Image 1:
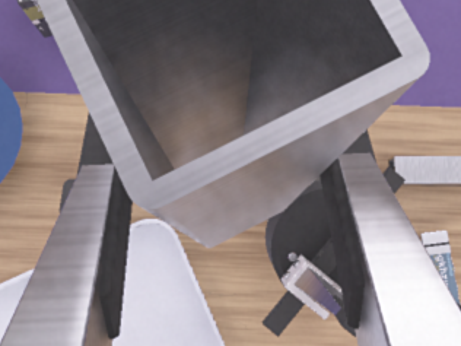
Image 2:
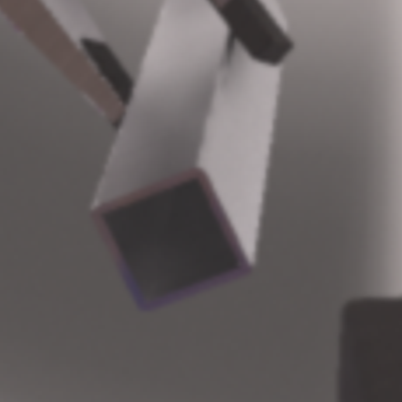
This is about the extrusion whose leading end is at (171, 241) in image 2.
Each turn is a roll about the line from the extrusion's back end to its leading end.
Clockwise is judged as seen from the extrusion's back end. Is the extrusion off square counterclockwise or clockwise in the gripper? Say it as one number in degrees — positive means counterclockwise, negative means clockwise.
24

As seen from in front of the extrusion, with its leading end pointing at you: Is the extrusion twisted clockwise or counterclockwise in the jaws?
clockwise

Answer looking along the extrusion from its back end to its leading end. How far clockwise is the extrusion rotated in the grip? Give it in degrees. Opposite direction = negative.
-24
